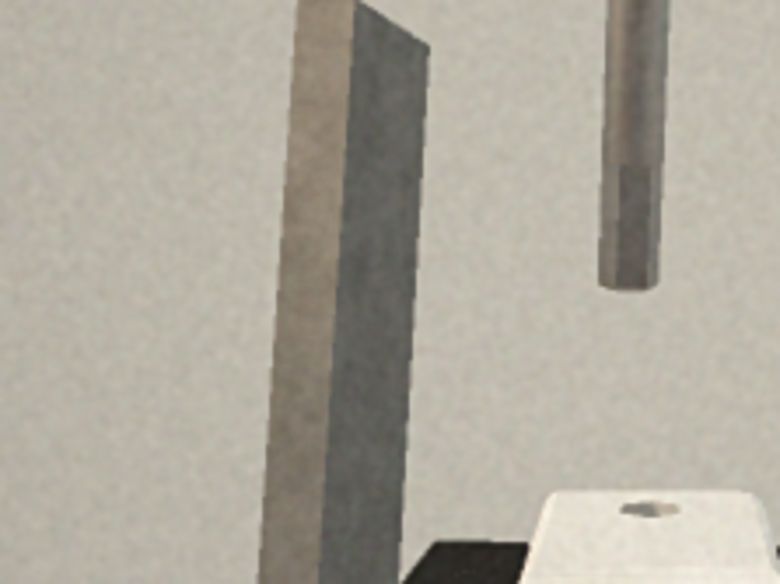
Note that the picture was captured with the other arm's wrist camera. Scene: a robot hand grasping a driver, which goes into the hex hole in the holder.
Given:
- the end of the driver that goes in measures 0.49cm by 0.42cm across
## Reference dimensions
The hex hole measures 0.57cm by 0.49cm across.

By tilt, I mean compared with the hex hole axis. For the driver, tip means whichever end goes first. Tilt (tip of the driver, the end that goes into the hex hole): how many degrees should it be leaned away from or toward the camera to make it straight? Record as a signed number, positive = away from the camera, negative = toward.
-6.1°

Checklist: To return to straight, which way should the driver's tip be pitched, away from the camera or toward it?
The tip should be pitched 6.1° toward the camera.

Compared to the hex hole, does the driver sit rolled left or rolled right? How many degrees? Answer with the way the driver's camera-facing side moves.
21.8 degrees left

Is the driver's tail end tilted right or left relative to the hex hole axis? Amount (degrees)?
1.5 degrees right

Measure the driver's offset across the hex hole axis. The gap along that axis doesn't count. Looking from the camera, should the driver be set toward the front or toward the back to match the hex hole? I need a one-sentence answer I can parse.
It should be set toward the back.

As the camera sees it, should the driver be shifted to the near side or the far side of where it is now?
the far side

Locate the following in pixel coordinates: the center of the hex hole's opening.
(651, 509)

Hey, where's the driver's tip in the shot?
(628, 286)

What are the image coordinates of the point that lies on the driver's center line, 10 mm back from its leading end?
(632, 161)

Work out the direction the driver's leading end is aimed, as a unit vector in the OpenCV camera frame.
[-0.04, 0.98, 0.17]

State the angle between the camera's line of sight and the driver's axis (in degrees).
78.4

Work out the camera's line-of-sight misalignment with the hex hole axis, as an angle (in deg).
75.6

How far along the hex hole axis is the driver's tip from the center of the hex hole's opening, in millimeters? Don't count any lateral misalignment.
18.9 mm

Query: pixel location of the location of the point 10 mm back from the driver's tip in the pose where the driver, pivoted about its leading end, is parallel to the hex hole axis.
(629, 161)

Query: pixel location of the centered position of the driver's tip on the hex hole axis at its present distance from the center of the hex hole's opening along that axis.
(653, 283)

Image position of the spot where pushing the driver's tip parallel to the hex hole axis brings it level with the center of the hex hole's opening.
(625, 520)

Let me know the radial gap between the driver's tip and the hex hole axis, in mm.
4.1
